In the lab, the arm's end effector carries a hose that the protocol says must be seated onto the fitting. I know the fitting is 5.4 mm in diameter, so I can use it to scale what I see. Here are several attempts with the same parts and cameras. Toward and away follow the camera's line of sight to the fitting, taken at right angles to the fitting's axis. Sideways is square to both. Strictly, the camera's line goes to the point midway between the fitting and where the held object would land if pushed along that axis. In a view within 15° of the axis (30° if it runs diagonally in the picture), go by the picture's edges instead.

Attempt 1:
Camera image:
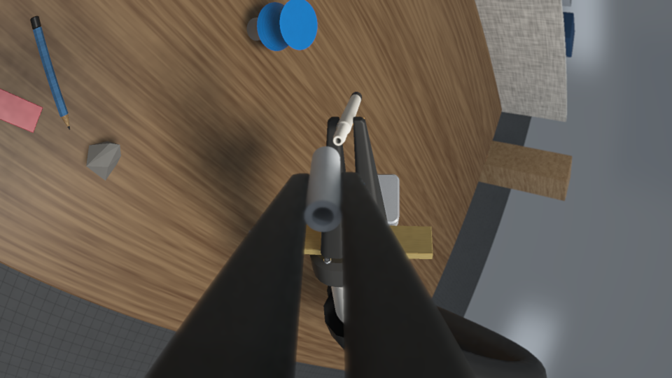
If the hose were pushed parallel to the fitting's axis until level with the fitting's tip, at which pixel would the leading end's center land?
(337, 132)

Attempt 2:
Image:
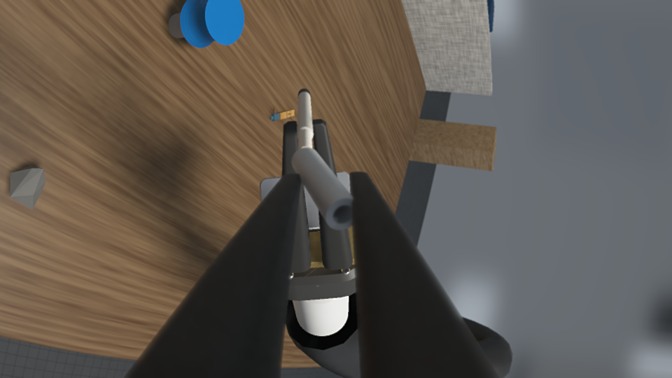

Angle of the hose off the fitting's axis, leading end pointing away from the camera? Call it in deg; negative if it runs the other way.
0

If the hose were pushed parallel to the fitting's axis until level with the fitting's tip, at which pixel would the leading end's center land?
(304, 151)

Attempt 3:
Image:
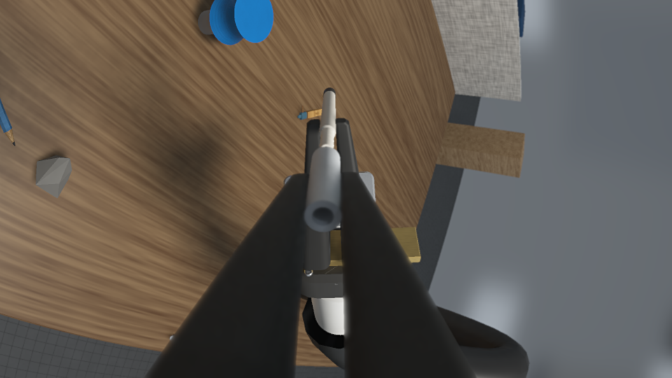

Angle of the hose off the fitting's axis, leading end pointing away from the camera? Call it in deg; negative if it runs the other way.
0

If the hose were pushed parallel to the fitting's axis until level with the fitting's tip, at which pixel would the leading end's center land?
(326, 149)

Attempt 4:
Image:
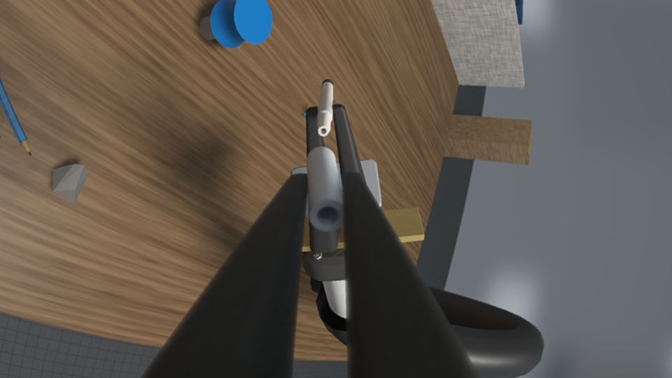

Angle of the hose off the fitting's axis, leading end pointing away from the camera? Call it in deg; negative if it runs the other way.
1

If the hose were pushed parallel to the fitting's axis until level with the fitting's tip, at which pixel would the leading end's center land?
(323, 136)

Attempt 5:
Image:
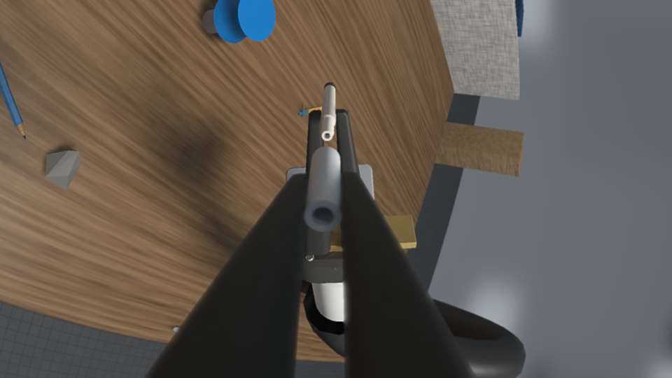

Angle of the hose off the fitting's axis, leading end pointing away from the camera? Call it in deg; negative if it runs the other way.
0

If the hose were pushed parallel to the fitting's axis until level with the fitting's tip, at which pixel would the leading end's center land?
(327, 136)

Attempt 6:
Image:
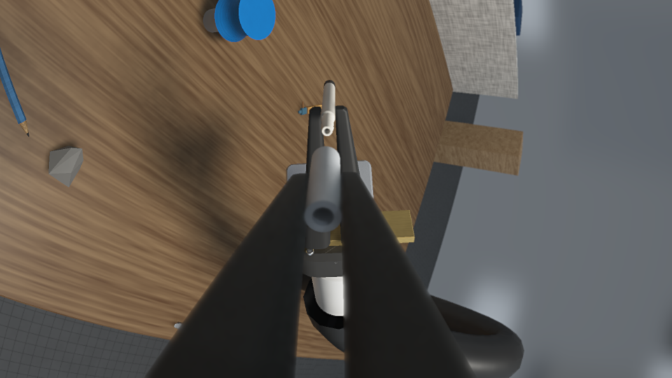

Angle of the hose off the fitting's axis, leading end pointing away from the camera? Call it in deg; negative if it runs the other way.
0

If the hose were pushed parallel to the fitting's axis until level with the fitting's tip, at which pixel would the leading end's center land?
(327, 131)

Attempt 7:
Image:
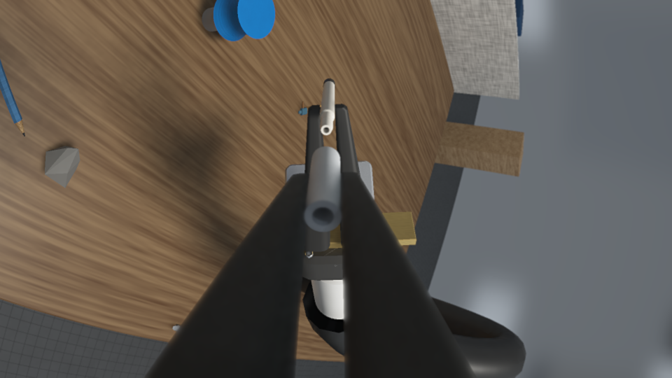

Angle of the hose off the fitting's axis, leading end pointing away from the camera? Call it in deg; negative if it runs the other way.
0

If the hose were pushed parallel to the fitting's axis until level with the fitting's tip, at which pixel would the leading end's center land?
(327, 135)

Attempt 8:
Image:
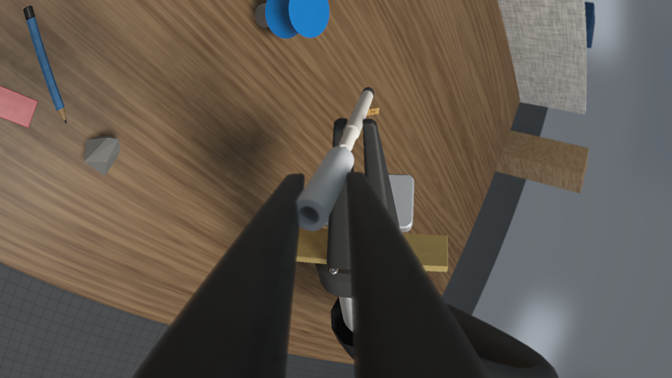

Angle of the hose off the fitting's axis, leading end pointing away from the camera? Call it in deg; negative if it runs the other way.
-1

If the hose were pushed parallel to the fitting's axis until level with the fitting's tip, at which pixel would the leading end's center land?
(344, 150)
